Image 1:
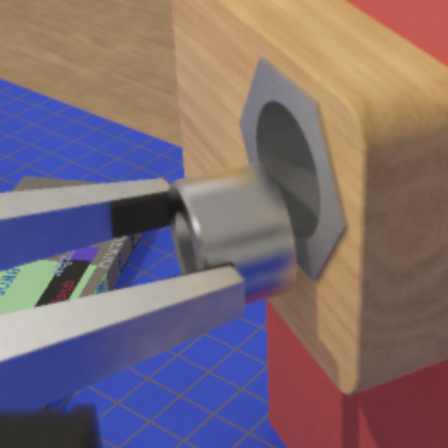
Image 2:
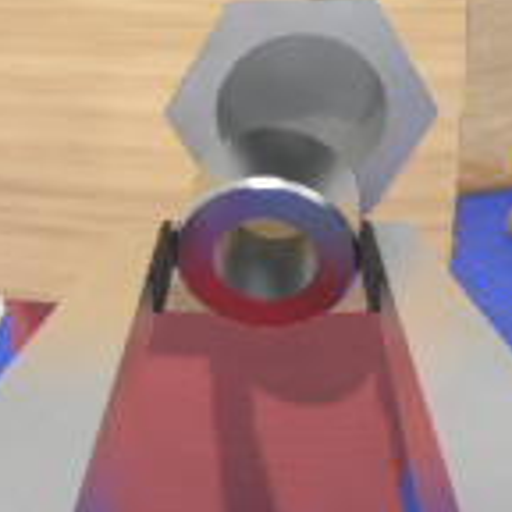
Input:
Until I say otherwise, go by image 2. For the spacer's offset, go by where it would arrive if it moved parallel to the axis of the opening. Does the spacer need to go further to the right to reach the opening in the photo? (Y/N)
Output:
Y
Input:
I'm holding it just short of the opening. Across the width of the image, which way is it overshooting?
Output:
To the left.
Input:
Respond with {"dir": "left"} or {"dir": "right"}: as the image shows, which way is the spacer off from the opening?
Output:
{"dir": "left"}
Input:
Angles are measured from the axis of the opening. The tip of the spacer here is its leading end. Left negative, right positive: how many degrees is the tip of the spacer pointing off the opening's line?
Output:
5°
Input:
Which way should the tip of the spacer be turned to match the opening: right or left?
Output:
Left
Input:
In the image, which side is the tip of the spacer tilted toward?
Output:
Right
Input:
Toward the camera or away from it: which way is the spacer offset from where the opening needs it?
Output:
Away
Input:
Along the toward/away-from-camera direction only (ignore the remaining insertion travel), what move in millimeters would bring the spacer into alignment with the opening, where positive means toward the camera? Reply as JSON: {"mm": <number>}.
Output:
{"mm": 18.3}
